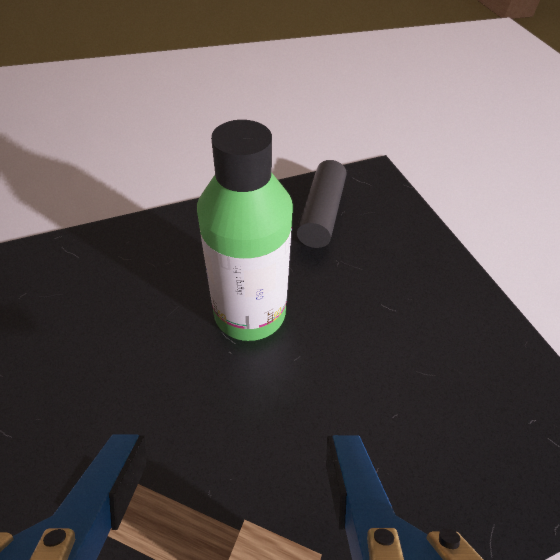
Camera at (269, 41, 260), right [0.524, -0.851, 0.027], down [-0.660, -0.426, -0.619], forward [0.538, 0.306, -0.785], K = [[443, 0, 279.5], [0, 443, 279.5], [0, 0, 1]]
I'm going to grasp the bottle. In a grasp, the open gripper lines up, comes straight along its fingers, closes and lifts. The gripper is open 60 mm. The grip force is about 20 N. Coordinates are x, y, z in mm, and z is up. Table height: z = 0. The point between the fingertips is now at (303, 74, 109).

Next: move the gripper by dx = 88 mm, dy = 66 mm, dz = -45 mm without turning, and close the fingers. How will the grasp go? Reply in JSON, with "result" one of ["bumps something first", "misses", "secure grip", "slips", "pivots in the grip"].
{"result": "slips"}

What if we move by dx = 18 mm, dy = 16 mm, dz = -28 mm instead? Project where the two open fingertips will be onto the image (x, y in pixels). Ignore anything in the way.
(161, 413) and (305, 414)

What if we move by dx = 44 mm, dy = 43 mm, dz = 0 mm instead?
(140, 302) and (285, 304)

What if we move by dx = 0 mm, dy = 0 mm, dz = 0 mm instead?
(146, 450) and (327, 451)

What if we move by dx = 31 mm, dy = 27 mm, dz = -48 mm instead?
(168, 393) and (295, 394)

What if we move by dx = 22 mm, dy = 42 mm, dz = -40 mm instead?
(127, 387) and (258, 388)

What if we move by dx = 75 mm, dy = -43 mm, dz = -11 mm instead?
(355, 358) and (499, 359)

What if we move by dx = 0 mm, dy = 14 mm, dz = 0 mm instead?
(113, 427) and (289, 427)

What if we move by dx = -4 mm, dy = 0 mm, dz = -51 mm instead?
(165, 497) and (308, 497)
